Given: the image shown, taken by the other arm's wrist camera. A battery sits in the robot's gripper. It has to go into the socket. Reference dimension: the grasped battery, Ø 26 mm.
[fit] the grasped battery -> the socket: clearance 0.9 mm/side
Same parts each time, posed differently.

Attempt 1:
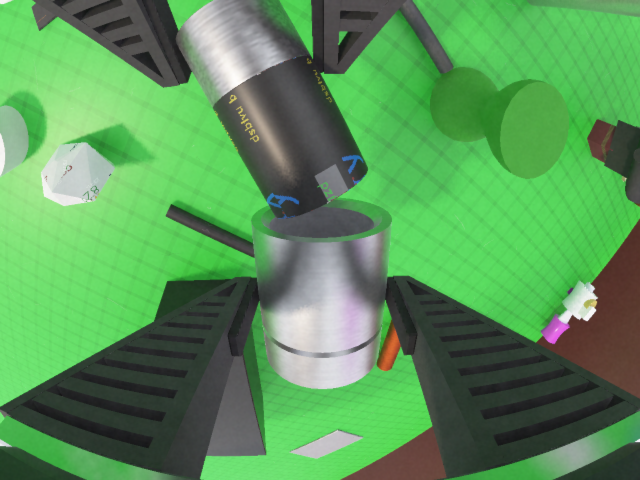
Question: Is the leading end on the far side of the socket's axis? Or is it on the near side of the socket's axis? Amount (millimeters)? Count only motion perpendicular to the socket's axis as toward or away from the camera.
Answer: near side, 2.6 mm
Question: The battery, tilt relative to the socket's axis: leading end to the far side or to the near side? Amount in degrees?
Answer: far side, 2°
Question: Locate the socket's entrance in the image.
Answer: [321, 215]
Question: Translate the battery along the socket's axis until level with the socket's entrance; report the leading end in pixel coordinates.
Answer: [321, 218]

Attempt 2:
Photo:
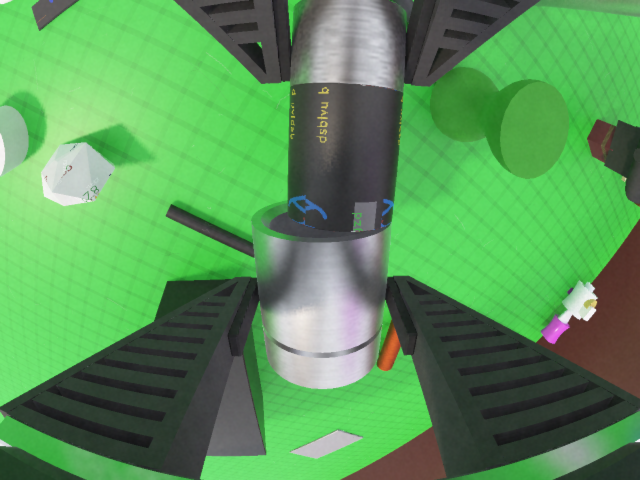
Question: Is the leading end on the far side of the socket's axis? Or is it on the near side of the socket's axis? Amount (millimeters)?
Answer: near side, 4.6 mm
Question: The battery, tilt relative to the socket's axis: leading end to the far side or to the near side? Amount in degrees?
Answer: near side, 1°
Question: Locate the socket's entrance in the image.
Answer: [321, 215]
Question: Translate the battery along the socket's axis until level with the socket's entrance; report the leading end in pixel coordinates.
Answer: [339, 220]

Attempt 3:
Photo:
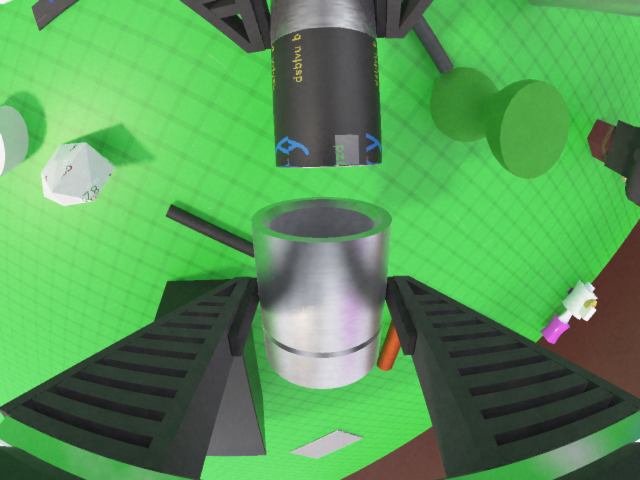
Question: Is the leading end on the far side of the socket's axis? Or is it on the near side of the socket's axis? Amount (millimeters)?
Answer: near side, 1.7 mm
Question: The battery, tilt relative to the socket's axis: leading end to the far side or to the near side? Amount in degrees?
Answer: near side, 7°
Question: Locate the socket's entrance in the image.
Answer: [321, 215]
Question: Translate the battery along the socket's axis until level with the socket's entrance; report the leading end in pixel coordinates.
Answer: [329, 217]

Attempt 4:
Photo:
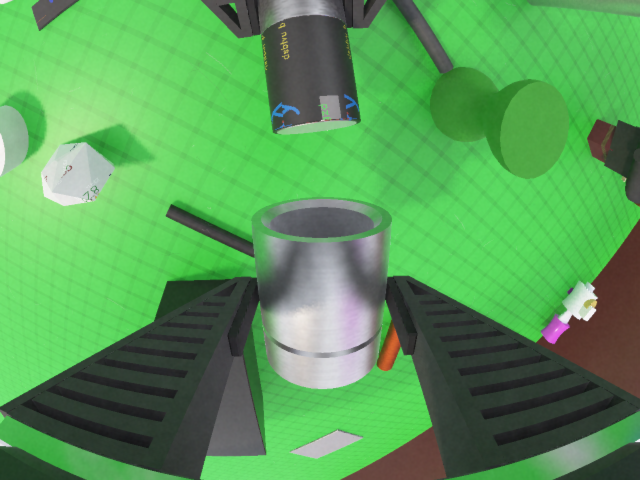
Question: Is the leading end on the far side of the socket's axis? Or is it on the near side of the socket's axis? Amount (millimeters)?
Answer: far side, 15.5 mm
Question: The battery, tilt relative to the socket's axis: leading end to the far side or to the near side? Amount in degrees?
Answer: near side, 9°
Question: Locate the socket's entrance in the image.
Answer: [321, 215]
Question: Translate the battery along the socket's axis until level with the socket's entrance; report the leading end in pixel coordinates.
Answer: [317, 199]

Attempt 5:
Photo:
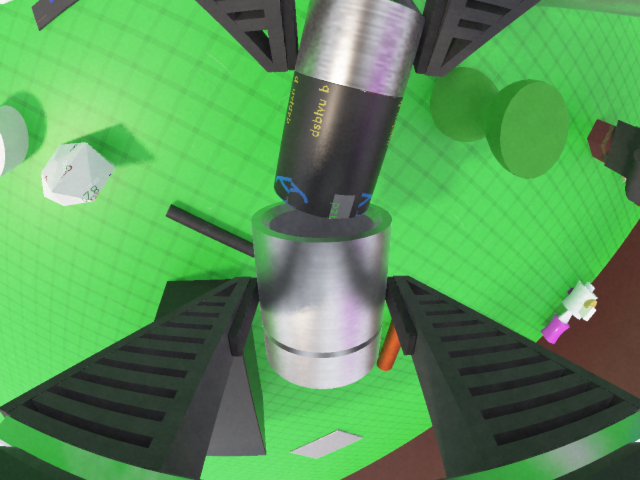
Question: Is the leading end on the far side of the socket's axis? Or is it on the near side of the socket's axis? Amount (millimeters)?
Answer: far side, 3.1 mm
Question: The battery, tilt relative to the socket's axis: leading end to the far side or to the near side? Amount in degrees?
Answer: far side, 12°
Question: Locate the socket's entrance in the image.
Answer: [321, 215]
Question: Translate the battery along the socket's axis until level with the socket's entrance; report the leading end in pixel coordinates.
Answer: [321, 211]

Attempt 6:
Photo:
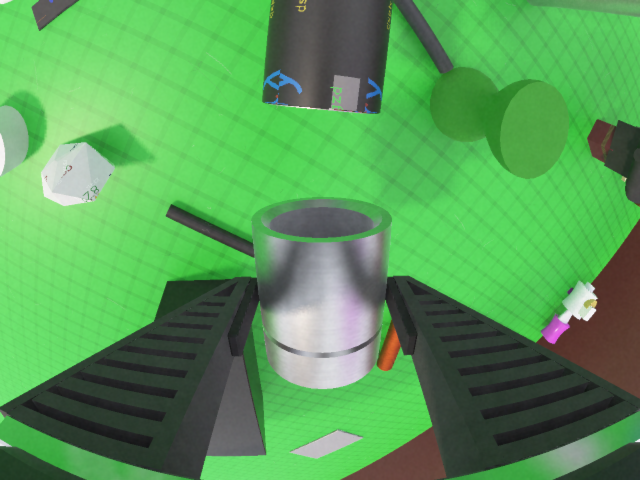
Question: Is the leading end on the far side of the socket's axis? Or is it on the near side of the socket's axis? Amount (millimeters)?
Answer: near side, 7.6 mm
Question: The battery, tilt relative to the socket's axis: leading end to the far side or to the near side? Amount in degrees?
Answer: far side, 3°
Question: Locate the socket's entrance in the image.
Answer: [321, 215]
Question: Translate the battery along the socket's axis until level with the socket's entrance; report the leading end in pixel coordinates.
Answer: [322, 225]

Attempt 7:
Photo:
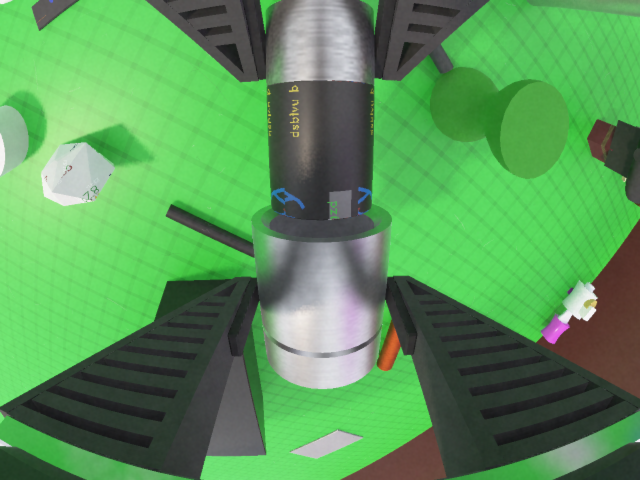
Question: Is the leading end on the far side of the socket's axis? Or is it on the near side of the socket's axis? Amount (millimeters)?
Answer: 0.0 mm
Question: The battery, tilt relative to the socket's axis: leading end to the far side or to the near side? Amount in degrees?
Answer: 0°
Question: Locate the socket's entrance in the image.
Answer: [321, 215]
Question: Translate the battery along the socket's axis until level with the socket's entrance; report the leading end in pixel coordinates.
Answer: [321, 215]

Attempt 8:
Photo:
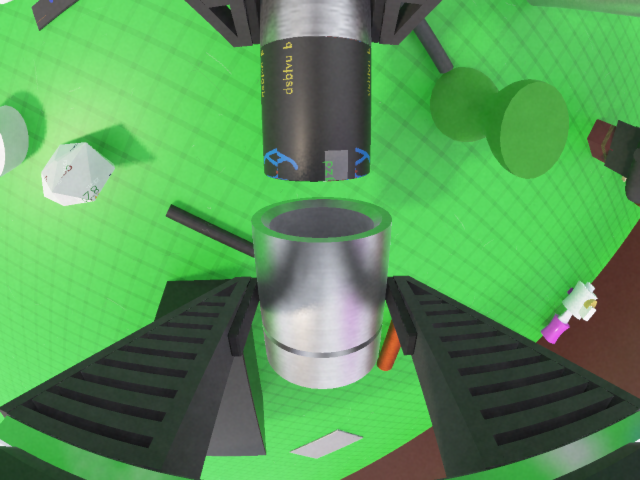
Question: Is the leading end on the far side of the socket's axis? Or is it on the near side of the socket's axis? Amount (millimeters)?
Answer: near side, 1.8 mm
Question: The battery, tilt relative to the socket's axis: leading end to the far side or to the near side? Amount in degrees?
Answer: 0°
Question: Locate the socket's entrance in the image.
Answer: [321, 215]
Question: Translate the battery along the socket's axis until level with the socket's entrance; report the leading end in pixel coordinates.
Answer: [317, 217]
